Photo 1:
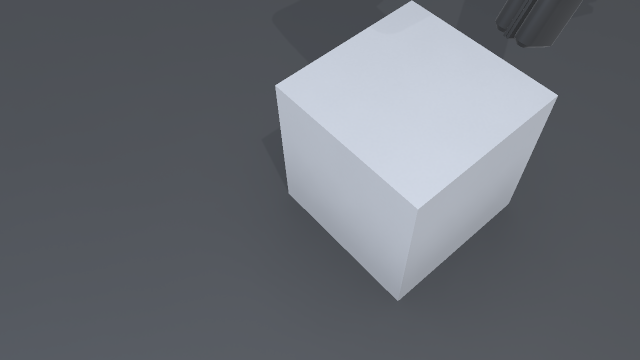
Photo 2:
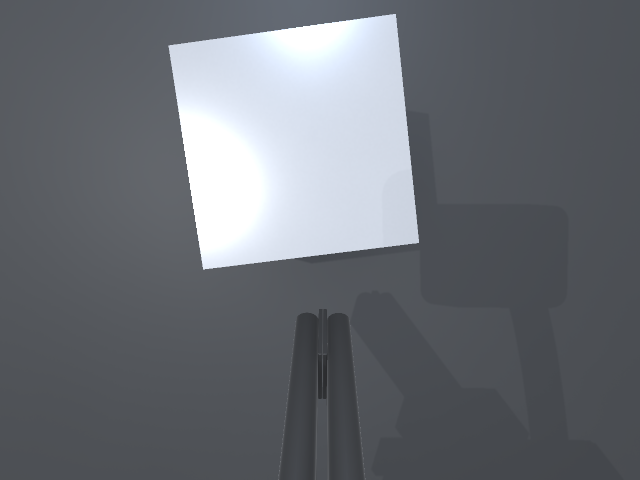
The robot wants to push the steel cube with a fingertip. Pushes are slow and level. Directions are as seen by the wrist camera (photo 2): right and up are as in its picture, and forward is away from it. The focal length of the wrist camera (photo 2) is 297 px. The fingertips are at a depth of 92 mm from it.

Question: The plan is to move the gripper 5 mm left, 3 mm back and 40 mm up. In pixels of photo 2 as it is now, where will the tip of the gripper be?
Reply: [304, 202]

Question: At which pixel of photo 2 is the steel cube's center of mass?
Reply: [303, 165]

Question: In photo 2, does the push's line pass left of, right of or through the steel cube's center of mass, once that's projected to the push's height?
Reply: Through it

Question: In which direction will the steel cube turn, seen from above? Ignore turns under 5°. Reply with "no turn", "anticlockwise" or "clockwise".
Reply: no turn
